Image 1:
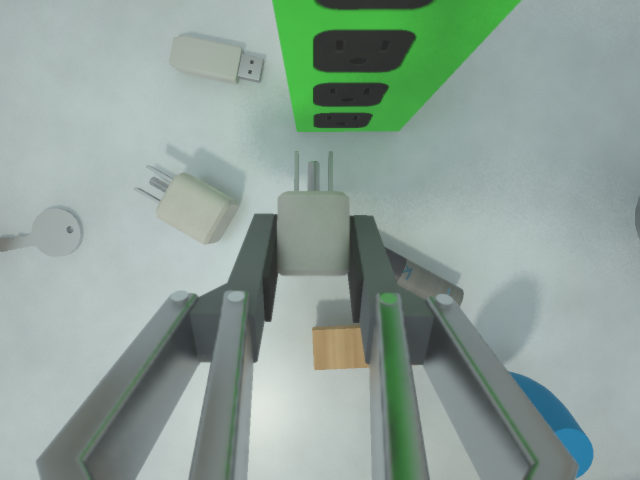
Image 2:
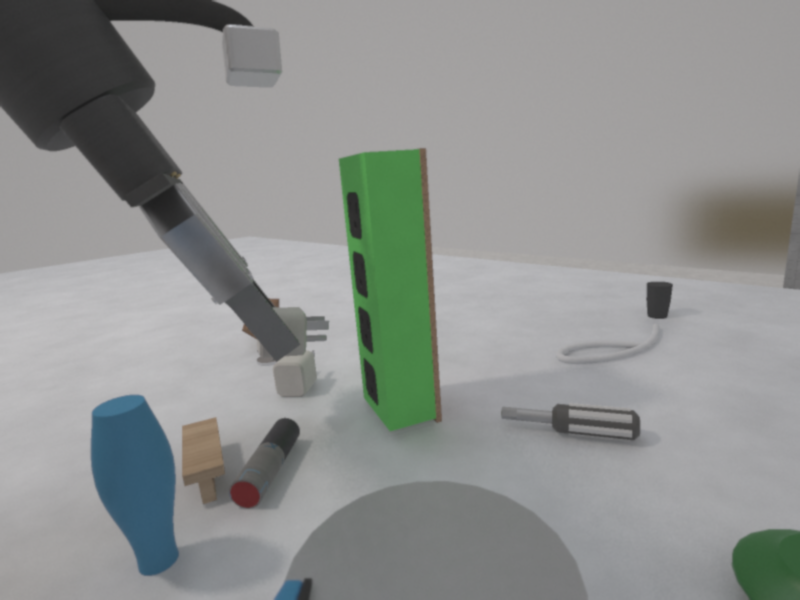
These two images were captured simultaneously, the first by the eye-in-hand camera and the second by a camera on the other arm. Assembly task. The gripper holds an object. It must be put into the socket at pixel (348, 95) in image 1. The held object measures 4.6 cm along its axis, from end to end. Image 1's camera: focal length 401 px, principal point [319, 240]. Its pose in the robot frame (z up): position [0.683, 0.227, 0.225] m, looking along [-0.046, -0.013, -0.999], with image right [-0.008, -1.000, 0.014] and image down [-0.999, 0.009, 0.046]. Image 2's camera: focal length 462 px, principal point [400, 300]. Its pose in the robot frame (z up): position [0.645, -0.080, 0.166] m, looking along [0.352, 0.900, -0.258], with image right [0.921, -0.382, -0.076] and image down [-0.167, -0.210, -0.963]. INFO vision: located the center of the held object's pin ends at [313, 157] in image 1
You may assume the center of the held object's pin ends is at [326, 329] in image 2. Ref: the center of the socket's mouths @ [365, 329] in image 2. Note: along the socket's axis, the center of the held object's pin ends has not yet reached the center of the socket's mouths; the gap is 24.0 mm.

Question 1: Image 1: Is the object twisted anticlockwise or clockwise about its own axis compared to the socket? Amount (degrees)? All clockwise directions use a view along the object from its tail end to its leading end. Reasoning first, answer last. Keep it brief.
Across its leading end, its midline runs from [295, 157] to [331, 157]
Matched to the socket, that would run from [295, 157] to [331, 157]
So it's rolled about 0°
=> 0 degrees
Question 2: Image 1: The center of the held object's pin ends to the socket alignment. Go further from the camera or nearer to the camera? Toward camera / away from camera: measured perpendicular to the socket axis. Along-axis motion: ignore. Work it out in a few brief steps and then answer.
Image 1: leading end at [313, 157], socket at [348, 95]
Image 2: leading end at [326, 329], socket at [365, 329]
Let g be the gap along the axis, d the offset away from image 1's camera, and s the offset to the right in image 1
s ≈ -13.9 mm
In image 1 it looks 22.3 mm out along the axis: 0.96 g + 0.29 d + 0.01 s = 22.3
In image 2 it looks -5.3 mm across the axis (down is positive): 0.96 d + 0.28 s = -5.3
Solving: g = 23.8 mm, d = -1.5 mm
=> Further
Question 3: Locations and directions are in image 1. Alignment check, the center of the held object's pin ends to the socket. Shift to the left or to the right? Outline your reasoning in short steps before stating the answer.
Leading end at [313, 157], socket at [348, 95]
Gap along the axis ≈ 24.0 mm
Pushed straight in, it lands at [313, 95]
Its miss has a component of 35.7 px to the left
Scale that way ≈ 2.57 px/mm
Offset = 35.7 / 2.57 = 13.9 mm
=> Right
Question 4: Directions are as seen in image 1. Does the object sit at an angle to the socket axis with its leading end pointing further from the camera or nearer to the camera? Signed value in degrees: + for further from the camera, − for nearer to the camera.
9
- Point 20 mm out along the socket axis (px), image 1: [349, 147]
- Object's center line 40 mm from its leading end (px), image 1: [313, 260]
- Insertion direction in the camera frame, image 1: [-0.01, -1.00, -0.05]
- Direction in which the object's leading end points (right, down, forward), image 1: [0.00, -0.99, 0.10]
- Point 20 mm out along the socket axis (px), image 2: [337, 335]
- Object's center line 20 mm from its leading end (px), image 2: [297, 330]
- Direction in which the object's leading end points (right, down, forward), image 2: [0.93, -0.02, 0.38]
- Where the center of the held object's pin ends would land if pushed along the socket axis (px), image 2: [359, 323]
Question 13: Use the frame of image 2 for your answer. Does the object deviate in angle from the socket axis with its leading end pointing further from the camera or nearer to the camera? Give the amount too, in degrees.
Further, 2 degrees
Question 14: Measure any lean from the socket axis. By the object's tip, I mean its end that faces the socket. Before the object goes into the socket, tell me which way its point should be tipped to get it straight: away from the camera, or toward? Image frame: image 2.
Toward
